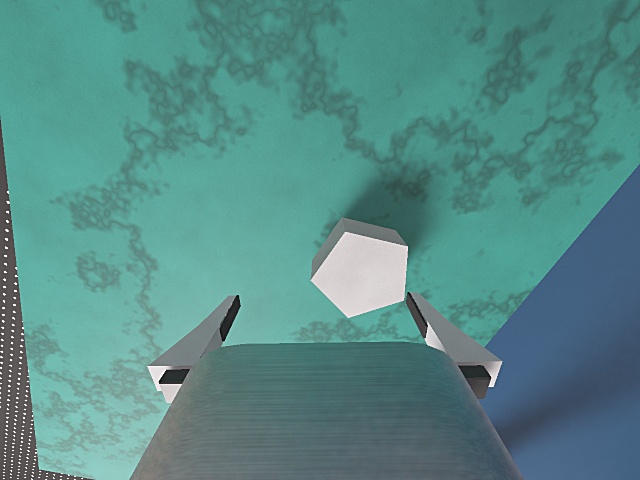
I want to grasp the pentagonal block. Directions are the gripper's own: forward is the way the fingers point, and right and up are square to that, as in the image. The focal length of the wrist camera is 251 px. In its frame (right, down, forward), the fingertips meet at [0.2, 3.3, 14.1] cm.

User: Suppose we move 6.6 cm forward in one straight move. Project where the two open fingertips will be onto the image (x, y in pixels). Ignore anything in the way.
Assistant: [264, 250] and [380, 247]

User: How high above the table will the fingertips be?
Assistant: -0.7 cm

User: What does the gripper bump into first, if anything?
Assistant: The pentagonal block

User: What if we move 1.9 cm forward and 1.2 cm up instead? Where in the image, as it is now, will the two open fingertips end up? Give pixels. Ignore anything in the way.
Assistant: [246, 264] and [398, 262]

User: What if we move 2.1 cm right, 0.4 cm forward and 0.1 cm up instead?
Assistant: [277, 294] and [440, 291]

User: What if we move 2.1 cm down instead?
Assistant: [245, 329] and [402, 327]

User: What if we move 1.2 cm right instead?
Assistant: [260, 300] and [427, 297]

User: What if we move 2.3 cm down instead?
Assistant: [245, 331] and [402, 329]

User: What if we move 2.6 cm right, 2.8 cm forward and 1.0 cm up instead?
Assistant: [290, 260] and [434, 257]

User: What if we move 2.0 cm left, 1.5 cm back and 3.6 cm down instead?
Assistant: [207, 370] and [372, 367]

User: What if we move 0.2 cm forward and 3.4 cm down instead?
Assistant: [249, 342] and [399, 340]
